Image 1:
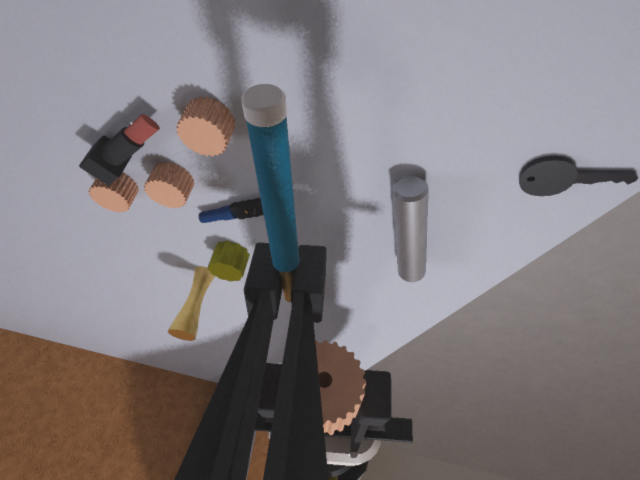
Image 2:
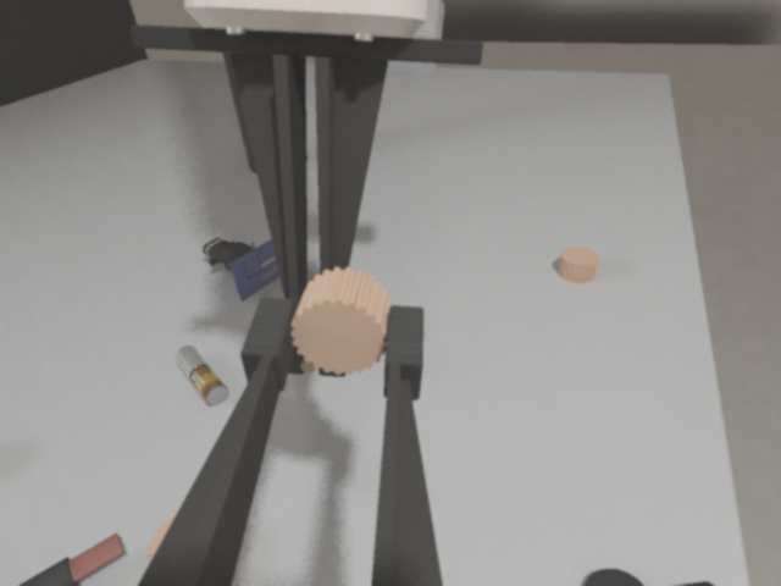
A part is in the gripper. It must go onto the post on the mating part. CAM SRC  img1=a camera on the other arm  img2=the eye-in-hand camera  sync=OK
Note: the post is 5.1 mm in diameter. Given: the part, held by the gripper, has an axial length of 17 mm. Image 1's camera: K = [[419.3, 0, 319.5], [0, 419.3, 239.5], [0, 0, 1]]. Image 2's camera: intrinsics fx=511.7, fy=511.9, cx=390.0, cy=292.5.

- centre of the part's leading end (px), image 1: (324, 379)
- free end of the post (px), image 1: (290, 296)
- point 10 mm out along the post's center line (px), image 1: (292, 308)
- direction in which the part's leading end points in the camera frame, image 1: [0.03, -0.59, -0.81]
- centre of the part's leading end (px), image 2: (347, 304)
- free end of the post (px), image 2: (308, 367)
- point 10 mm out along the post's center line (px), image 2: (302, 388)
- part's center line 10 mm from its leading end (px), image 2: (342, 324)
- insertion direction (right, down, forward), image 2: [0.06, -0.58, 0.81]
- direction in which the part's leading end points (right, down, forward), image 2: [0.09, -0.57, 0.82]
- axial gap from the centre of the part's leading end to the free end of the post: 1.4 mm
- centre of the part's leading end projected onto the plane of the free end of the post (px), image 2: (348, 302)
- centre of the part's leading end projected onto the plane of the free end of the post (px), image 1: (324, 378)
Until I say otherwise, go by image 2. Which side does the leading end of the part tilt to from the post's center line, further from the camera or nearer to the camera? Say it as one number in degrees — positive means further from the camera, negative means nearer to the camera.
0.4
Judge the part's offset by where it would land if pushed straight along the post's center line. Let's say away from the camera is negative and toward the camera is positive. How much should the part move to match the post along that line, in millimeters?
-31.9 mm
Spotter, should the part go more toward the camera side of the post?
No
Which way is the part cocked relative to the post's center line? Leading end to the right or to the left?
right
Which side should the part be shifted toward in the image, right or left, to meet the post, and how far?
Left, 7.9 mm
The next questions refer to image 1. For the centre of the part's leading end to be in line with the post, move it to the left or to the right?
left
